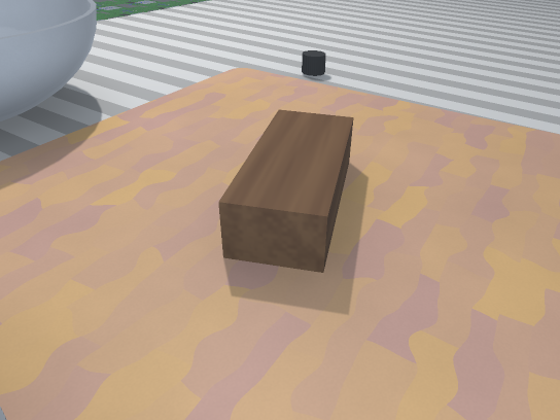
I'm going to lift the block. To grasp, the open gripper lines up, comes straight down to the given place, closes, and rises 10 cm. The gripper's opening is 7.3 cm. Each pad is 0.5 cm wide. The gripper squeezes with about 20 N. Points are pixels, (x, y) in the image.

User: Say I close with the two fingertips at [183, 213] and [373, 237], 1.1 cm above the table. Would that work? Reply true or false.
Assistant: true
